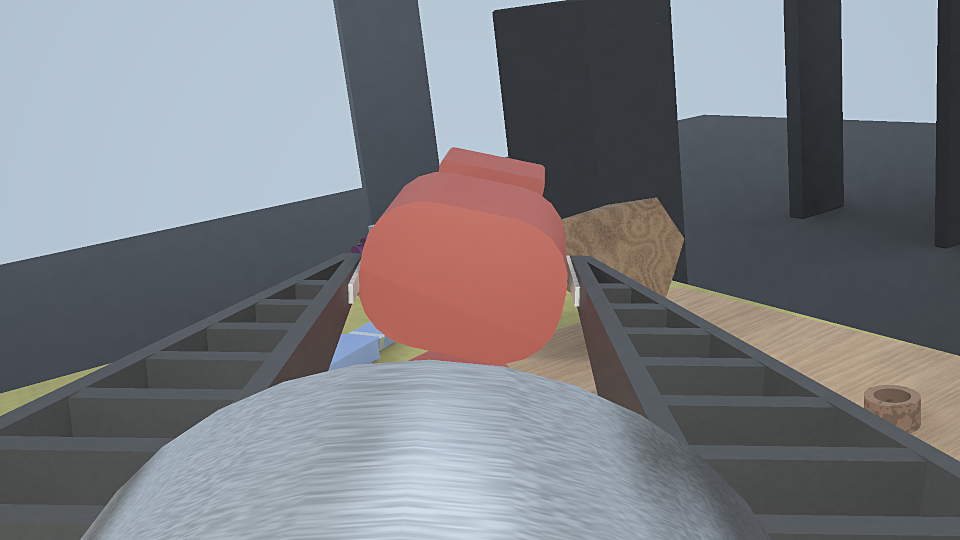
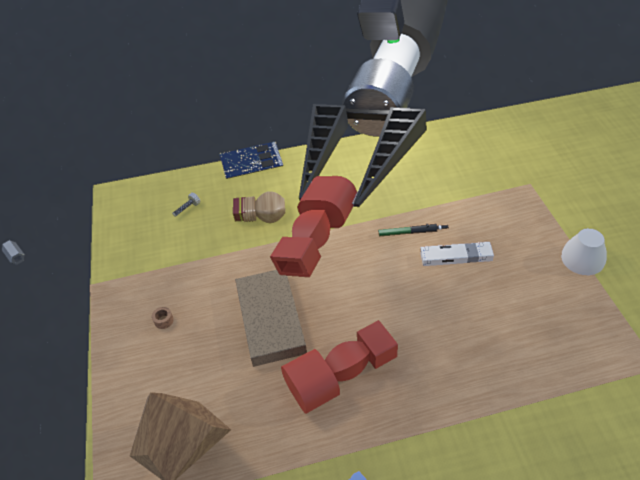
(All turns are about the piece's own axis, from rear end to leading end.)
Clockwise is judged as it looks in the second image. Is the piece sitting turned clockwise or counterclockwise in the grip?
Counterclockwise

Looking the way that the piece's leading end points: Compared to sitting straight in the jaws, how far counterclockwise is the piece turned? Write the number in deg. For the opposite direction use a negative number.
-10.3

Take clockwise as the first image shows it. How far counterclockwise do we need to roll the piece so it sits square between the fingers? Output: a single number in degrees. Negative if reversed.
10.3

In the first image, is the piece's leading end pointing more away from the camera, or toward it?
Away

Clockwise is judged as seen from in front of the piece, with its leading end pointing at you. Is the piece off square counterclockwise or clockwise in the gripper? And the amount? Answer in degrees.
10.3° counterclockwise
